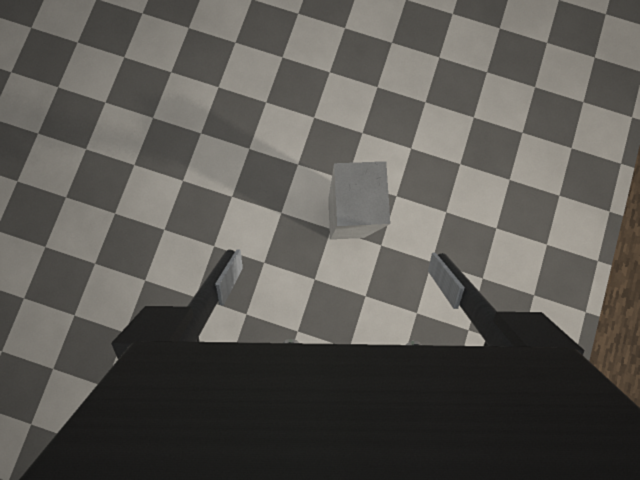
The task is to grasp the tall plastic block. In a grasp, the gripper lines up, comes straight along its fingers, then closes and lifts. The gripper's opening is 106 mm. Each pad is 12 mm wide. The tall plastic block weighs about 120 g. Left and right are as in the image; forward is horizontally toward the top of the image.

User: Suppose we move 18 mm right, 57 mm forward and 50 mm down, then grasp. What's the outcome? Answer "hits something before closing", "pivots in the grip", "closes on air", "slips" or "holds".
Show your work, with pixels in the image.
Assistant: Open fingertips: (285, 185) and (423, 187)
Their height above the table: 65 mm
Way in: clear.
The fingers overlap it by 43 mm from their tips.
Width at the pads: 34 mm
Once gripped, the pads press on it head-on.
Weight: about 120 g
Center of mass: (352, 208)
The pads can hold that.
Answer: holds
